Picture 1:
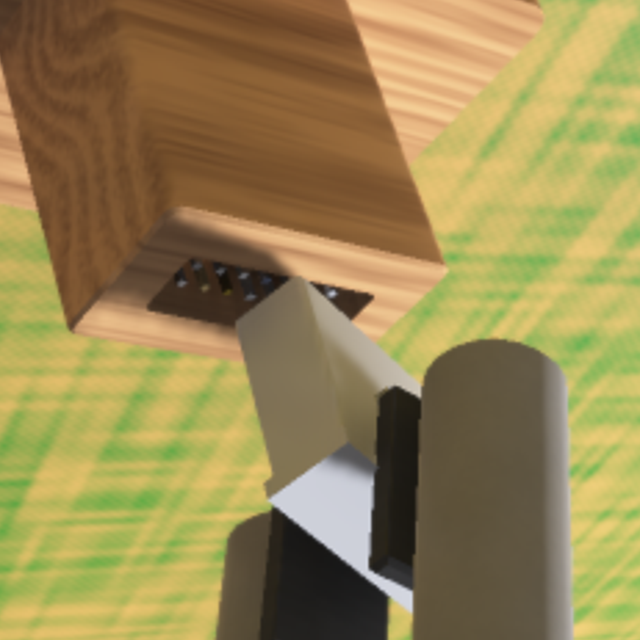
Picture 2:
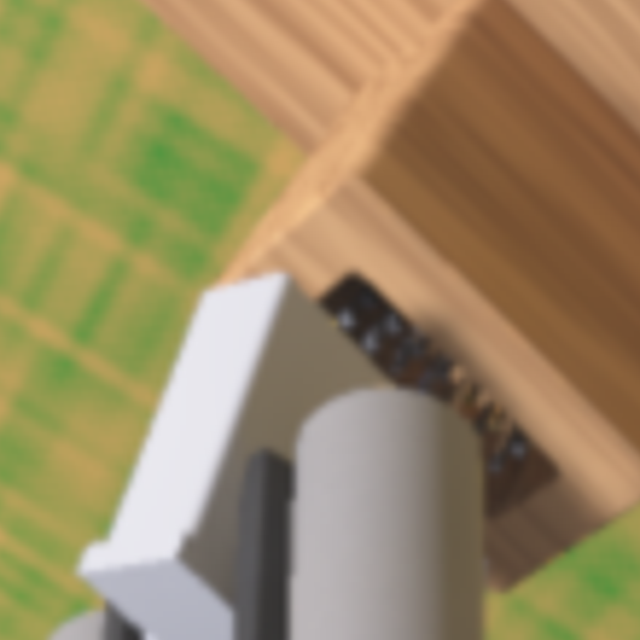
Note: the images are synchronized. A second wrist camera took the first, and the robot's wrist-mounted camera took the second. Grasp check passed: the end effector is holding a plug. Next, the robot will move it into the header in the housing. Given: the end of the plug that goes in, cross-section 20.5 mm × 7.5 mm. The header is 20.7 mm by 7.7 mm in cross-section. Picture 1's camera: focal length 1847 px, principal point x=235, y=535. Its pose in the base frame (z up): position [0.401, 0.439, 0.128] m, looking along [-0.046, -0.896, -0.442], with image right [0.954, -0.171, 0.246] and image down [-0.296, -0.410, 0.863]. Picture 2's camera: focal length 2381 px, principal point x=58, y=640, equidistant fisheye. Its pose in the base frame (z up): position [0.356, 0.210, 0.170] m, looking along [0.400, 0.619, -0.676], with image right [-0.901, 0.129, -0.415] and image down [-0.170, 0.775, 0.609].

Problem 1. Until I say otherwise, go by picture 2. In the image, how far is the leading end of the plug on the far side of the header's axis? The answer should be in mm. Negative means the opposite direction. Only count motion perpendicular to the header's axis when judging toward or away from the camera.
-1.8

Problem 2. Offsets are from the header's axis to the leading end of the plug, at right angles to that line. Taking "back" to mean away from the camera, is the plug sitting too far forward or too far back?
too far forward
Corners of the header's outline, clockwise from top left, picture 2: x=285, y=323, x=354, y=264, x=566, y=472, x=493, y=523
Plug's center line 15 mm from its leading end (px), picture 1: x=371, y=472
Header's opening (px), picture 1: x=262, y=302
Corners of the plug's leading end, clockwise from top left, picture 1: x=231, y=322, x=297, y=270, x=436, y=398, x=372, y=444
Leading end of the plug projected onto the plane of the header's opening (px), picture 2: x=358, y=333

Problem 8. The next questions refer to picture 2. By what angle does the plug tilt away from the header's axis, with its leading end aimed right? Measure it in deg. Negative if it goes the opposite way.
-10

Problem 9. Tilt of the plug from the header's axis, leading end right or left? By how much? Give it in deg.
Left, 10°
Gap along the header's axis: 5.3 mm

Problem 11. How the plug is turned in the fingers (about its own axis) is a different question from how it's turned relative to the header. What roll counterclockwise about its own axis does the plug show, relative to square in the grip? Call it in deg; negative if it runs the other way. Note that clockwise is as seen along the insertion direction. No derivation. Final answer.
-17
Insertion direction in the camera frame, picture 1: [-0.25, -0.86, 0.44]
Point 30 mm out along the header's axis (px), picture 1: x=356, y=601

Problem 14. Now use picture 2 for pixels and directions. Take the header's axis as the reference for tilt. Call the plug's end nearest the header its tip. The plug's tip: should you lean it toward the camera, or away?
away

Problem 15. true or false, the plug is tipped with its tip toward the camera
true

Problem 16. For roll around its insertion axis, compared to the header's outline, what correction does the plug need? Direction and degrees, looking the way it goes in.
Counterclockwise 19°

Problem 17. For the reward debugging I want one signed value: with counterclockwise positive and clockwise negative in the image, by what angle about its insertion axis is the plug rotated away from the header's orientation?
-19°
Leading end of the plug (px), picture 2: x=333, y=373
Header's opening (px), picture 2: x=426, y=397
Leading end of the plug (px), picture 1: x=336, y=361
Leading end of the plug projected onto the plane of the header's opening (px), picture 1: x=320, y=313

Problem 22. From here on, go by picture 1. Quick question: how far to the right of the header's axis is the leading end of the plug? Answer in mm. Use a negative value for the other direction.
4.6

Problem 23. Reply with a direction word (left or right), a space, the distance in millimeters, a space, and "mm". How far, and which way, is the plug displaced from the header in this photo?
right 4.6 mm

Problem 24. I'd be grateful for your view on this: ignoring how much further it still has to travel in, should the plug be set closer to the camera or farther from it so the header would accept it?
closer
